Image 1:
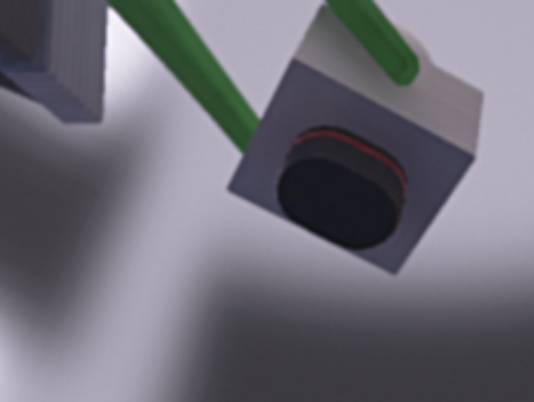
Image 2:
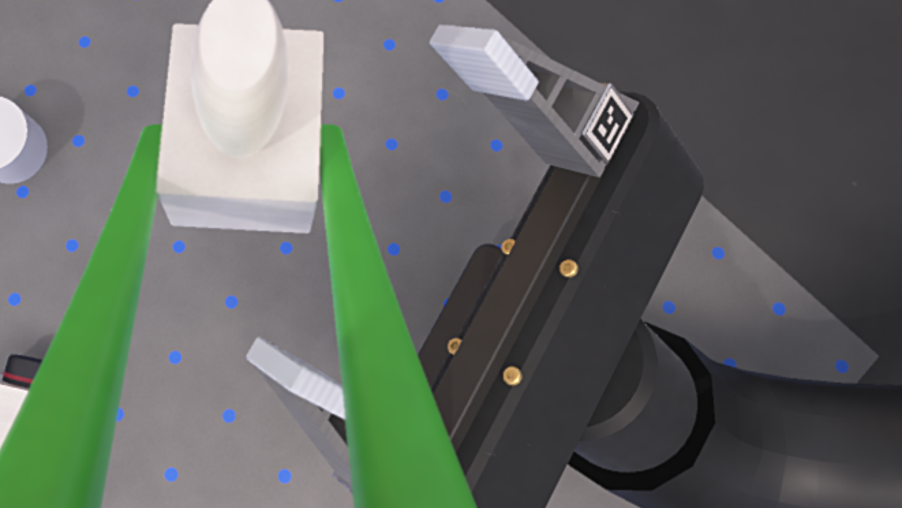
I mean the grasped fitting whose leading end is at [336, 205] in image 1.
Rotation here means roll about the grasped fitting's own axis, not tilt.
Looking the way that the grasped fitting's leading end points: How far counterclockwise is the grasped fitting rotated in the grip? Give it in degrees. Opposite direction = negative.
-3
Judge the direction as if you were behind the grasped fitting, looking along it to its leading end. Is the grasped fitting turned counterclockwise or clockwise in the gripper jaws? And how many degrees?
clockwise, 3 degrees
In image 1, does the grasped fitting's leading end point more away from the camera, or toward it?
toward
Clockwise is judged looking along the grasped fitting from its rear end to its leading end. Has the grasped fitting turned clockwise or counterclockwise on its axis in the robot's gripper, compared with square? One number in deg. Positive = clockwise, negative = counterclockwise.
+3
